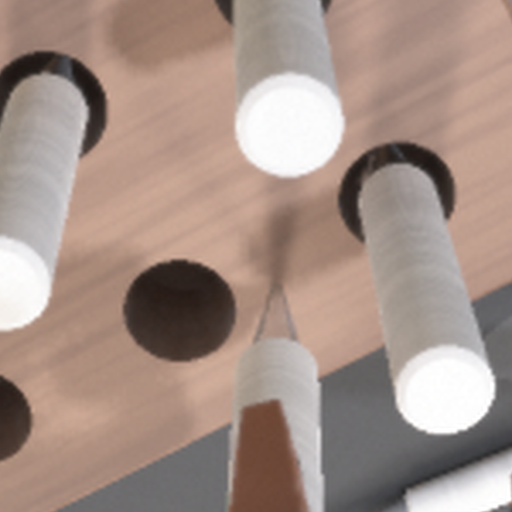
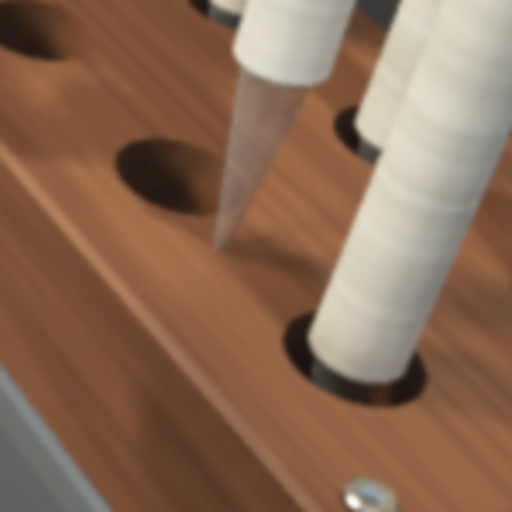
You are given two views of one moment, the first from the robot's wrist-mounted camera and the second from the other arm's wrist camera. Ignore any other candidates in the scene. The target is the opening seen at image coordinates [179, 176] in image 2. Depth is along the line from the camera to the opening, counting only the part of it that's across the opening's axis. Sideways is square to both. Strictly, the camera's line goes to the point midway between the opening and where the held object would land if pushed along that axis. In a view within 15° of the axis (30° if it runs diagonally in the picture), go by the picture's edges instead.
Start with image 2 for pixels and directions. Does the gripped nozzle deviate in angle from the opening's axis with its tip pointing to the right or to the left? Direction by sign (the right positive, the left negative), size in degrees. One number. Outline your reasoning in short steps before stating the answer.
Tip at (220, 246)
20 mm back along its center line: (271, 90)
If it were straight, that would be at (274, 94)
The difference has a component of 3.5 px to the left
At about 10.05 px/mm, that's 3.5 / 10.05 = 0.3 mm
Its back end leans asin(0.3 / 20) = 1° that way, so its tip points to the right
Answer: +1
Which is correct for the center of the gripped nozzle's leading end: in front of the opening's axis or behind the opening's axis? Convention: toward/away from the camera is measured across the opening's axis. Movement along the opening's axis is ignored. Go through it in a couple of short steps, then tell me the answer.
Image 2: tip at (220, 246), opening at (179, 176)
Image 1: tip at (276, 287), opening at (179, 311)
Let g be the gap along the axis, d the offset away from image 2's camera, and s the offset to the right in image 2
s ≈ 6.7 mm
In image 2 it looks -6.0 mm out along the axis: 0.84 g + 0.54 d - 0.01 s = -6.0
In image 1 it looks 12.4 mm across the axis (right is positive): -0.98 d + 0.21 s = 12.4
Solving: g = 0.1 mm, d = -11.2 mm
Answer: in front
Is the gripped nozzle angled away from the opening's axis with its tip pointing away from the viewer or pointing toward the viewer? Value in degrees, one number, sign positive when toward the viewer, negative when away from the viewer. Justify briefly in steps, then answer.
If it were straight, the gripped nozzle would be seen about 56° from end-on
It's seen about 57° from end-on
Its back end leans 57 - 56 = 1° away from the viewer, so its tip points toward the viewer
Answer: +1
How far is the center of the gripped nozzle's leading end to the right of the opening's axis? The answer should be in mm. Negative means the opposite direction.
+6.7
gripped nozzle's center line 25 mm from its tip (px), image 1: (276, 379)
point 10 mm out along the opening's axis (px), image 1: (178, 346)
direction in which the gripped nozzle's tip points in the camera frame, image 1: [0.04, -0.48, 0.88]
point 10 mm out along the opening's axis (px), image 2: (202, 103)
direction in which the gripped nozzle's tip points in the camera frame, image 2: [-0.14, 0.83, 0.54]
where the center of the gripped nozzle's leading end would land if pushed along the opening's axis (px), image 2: (219, 248)
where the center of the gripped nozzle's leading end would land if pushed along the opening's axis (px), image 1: (276, 287)
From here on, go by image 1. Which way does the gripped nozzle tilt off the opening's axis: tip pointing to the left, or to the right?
right
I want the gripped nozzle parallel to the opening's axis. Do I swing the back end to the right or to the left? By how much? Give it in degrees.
right, 2°
